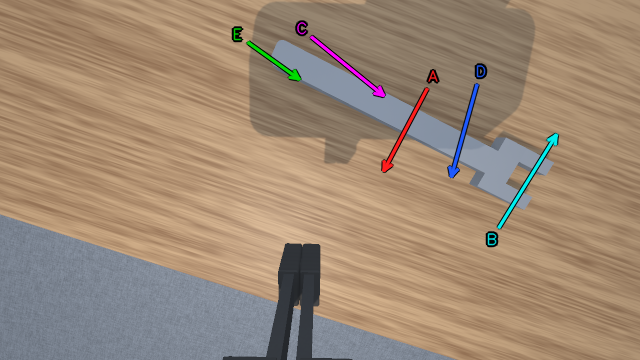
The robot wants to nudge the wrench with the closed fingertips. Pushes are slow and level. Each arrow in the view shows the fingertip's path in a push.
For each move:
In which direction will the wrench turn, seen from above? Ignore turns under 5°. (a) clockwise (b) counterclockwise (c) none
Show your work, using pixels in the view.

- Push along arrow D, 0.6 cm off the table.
Center of mass: (421, 127)
Path: (476, 85) to (451, 176)
Looking along the push, its line passes 3.5 cm left of the center of mass.
Pushing on the left turns it clockwise.
Answer: a
